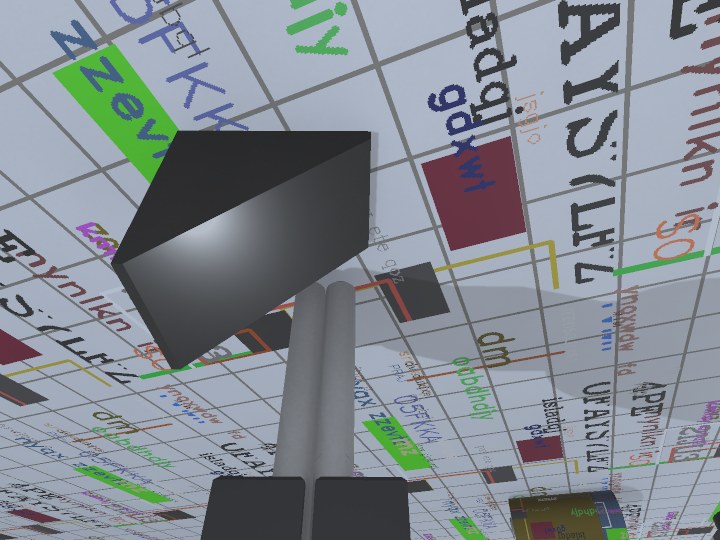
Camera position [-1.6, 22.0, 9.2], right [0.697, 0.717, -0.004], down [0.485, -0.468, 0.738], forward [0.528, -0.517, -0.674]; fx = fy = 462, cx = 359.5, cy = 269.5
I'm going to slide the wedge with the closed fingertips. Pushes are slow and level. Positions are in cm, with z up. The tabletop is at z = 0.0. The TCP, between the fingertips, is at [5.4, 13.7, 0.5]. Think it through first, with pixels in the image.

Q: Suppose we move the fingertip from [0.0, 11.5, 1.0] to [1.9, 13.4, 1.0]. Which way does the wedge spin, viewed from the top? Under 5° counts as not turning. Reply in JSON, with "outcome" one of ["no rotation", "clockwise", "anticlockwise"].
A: Center of mass: [248, 229]
Path: [112, 256] to [218, 256]
Looking along the push, its line passes 1.3 cm right of the center of mass.
Pushing on the right turns it counterclockwise.
Answer: {"outcome": "anticlockwise"}
